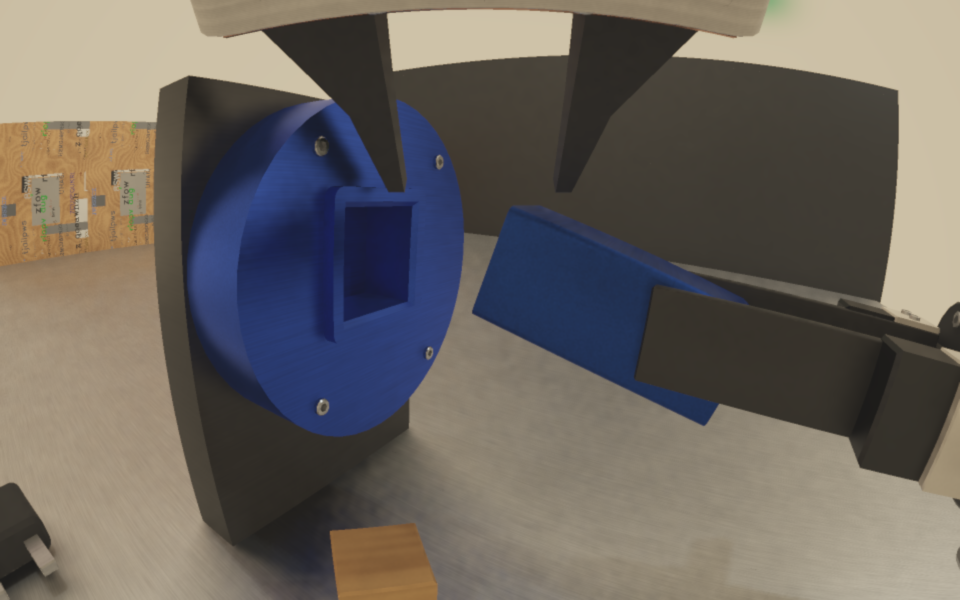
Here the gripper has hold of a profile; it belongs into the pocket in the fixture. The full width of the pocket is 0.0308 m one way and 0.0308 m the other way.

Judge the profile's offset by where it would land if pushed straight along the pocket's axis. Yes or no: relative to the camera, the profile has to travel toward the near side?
Yes
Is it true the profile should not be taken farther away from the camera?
Yes
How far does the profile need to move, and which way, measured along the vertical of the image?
6 mm toward the bottom
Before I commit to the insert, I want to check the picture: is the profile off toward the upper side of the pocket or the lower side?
It's off toward the upper side in the picture.
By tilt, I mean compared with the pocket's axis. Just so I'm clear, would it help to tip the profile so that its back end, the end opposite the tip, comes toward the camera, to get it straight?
Yes
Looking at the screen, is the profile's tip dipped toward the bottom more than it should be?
No
